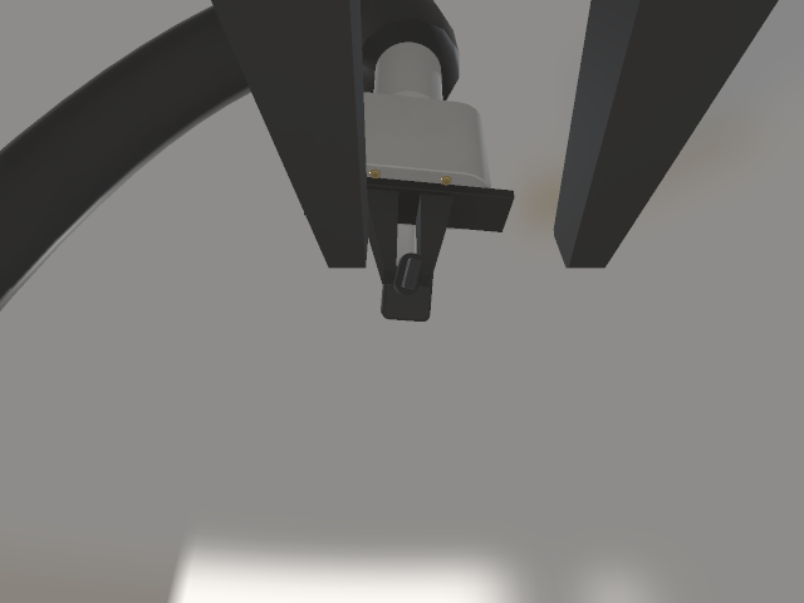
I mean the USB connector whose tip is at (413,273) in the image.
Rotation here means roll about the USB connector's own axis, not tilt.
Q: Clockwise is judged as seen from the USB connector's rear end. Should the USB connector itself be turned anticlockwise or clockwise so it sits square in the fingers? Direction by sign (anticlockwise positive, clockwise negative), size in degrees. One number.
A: -9.9
